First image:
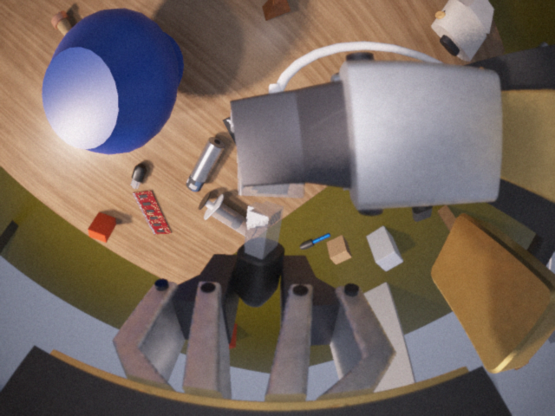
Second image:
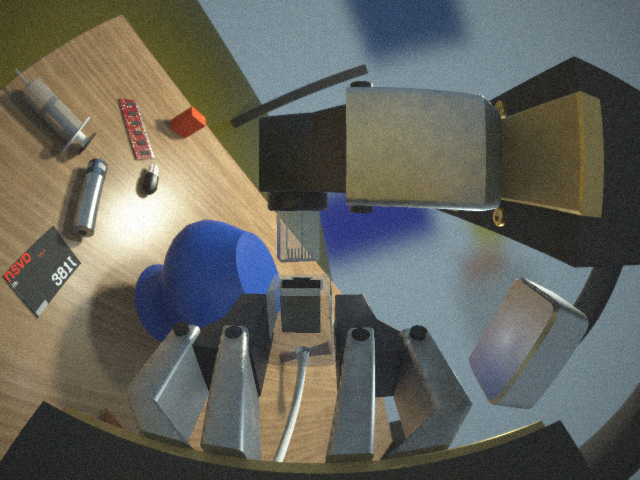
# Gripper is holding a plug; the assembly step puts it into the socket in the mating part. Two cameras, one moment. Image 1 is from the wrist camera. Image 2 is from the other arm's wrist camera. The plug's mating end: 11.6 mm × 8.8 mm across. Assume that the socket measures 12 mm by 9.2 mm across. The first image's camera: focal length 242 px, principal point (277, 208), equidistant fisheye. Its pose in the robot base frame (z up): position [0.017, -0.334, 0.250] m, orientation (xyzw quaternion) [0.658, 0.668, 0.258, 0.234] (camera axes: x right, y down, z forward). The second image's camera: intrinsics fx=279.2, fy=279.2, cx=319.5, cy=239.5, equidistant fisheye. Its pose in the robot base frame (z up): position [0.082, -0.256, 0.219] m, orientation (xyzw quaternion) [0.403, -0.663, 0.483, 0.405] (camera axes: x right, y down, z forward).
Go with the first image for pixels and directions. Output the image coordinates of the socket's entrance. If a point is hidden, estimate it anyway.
(274, 187)

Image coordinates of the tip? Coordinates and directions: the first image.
(267, 208)

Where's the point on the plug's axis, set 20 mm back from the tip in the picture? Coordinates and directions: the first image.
(260, 261)

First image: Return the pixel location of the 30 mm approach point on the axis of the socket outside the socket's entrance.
(273, 271)

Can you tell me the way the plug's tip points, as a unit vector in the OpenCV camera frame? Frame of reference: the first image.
[0.14, -0.92, -0.36]

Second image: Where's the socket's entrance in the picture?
(300, 284)

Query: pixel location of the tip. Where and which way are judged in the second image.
(297, 260)

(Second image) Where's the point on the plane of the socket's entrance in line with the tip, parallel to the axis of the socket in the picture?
(298, 281)

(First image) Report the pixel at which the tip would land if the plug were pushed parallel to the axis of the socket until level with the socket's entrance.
(267, 186)

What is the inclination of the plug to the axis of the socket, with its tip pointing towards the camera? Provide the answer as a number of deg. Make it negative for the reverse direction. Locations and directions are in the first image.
1

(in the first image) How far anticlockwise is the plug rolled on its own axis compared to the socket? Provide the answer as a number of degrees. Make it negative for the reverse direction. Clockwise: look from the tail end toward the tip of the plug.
18

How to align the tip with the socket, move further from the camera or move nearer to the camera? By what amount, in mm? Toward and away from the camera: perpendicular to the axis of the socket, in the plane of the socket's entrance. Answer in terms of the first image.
1.1 mm nearer

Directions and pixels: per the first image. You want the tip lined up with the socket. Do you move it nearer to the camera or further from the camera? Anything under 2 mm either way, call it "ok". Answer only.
ok

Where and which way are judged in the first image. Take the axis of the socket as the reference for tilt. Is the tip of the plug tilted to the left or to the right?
The tip is tilted to the right.

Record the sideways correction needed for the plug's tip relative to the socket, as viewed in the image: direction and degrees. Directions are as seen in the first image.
Left, 7°
